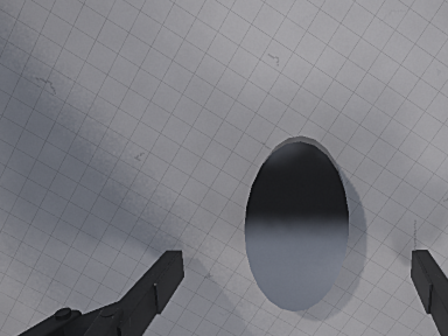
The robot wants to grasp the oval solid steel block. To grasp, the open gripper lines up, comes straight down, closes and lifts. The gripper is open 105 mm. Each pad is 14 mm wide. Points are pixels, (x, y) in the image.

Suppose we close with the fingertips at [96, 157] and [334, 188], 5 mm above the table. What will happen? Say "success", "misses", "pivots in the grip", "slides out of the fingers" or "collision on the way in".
collision on the way in
